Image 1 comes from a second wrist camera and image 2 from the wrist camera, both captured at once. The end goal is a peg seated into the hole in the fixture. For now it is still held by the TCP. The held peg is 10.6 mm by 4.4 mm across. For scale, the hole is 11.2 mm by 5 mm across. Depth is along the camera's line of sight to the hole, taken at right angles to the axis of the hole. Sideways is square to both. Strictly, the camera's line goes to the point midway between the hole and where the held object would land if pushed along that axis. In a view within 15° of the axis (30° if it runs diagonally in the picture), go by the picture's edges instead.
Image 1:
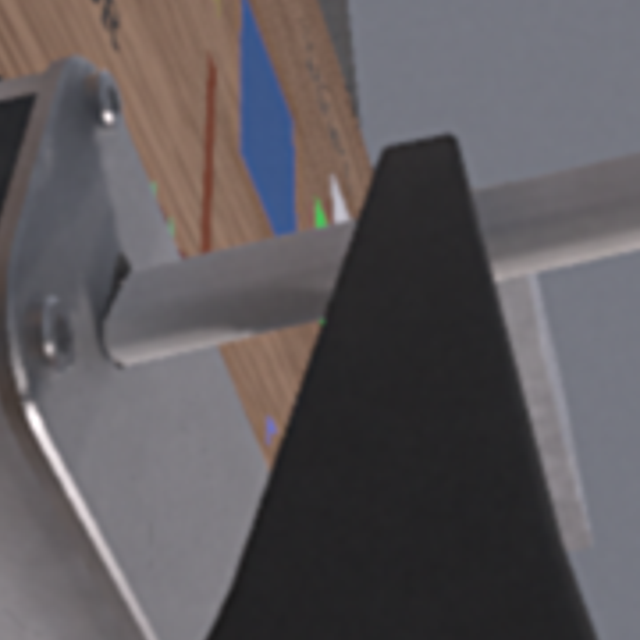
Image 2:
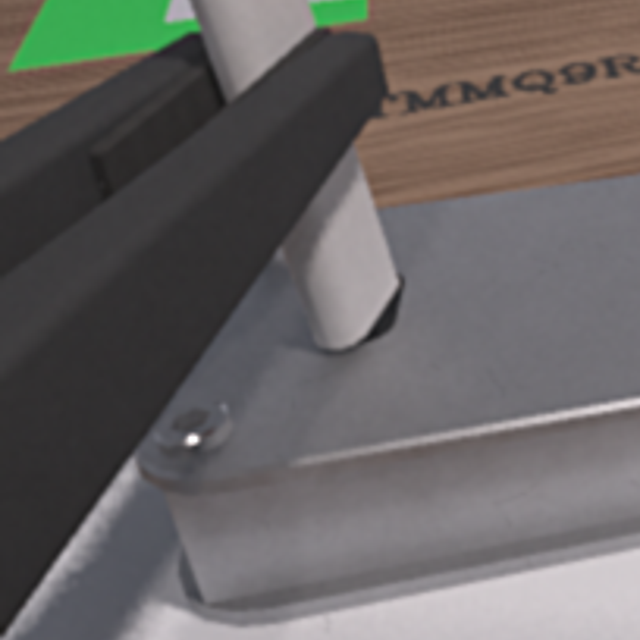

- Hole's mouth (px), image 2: [371, 306]

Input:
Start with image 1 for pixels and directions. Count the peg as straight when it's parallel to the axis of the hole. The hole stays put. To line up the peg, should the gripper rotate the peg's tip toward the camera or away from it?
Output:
Rotate the tip 3° toward the camera.

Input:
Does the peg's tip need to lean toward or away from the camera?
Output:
It needs to lean toward the camera.
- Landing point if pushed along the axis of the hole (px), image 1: [115, 319]
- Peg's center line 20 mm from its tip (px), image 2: [296, 132]
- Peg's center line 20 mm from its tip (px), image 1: [368, 261]
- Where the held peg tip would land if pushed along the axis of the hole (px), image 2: [361, 319]
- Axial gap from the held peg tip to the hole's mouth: 0.3 mm
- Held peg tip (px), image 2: [360, 316]
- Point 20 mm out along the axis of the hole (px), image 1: [368, 258]
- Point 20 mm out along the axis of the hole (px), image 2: [324, 120]
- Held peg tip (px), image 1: [120, 318]

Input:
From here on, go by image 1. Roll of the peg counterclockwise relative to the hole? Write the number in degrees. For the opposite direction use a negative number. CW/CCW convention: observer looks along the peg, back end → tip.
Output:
-16
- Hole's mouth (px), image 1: [121, 308]

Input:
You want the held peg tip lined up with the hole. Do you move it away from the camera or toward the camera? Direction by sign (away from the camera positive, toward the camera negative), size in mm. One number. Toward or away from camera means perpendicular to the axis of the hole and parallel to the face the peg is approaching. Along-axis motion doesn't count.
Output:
1.8

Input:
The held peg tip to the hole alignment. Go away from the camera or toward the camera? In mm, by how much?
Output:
1.8 mm away
